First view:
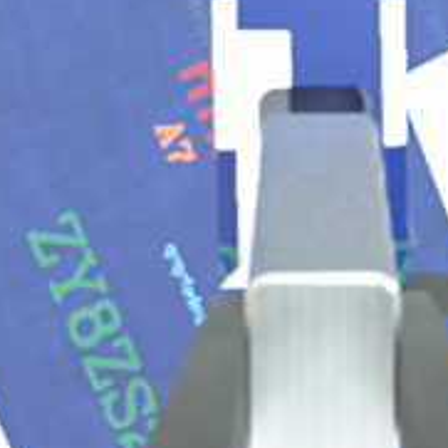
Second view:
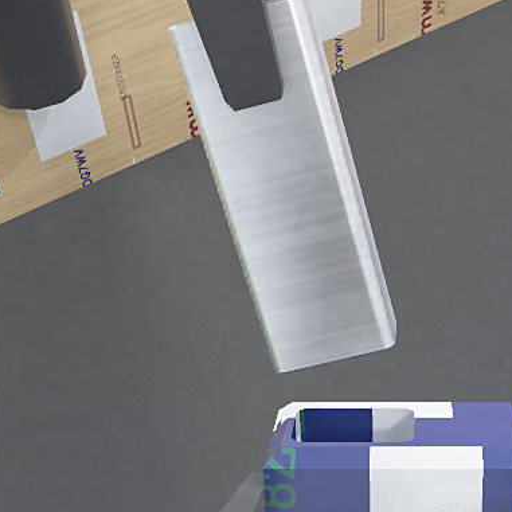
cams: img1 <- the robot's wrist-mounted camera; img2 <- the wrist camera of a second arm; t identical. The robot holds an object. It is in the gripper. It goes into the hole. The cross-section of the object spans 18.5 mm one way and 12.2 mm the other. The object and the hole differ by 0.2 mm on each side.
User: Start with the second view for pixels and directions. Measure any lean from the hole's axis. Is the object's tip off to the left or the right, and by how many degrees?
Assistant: The right, 14°
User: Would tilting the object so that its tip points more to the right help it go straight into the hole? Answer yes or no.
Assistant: no
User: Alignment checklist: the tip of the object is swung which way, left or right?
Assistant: right
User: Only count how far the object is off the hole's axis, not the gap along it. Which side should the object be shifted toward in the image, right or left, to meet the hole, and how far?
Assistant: Right, 2.3 mm
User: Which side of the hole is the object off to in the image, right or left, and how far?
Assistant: Left, 2.3 mm
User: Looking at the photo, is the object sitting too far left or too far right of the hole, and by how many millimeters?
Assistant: Too far left, 2.3 mm
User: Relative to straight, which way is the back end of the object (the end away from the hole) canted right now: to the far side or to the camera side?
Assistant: Far side
